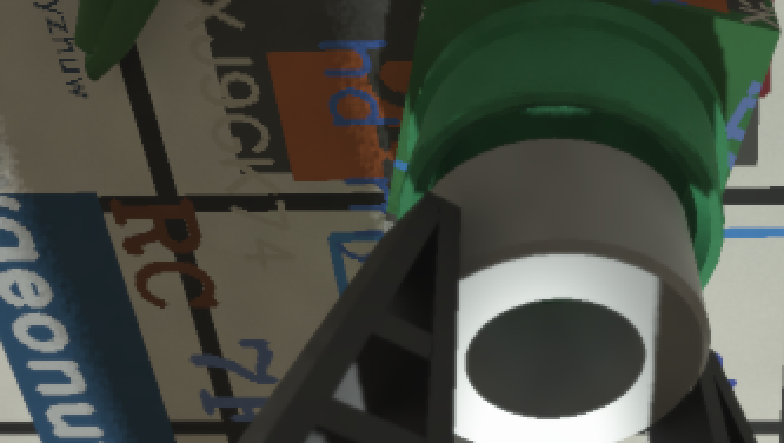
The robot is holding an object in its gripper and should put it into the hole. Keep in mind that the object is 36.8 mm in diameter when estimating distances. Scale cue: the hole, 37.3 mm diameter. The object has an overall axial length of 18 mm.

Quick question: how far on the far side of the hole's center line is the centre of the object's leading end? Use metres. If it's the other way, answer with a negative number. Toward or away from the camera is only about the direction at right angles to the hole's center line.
0.000
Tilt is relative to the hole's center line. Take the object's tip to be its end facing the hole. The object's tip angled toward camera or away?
toward
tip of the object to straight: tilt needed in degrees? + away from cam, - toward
+5°
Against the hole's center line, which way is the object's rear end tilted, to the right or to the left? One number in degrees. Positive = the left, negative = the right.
-7
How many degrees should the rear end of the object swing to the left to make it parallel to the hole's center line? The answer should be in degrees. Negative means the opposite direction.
7
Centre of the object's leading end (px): (550, 247)
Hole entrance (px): (559, 230)
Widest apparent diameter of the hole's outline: 275 px
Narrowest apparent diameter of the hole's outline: 219 px
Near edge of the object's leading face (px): (563, 138)
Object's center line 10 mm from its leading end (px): (553, 307)
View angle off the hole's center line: 39°
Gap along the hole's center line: 0.004 m
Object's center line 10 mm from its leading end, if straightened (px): (543, 301)
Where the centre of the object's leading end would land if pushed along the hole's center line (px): (552, 228)
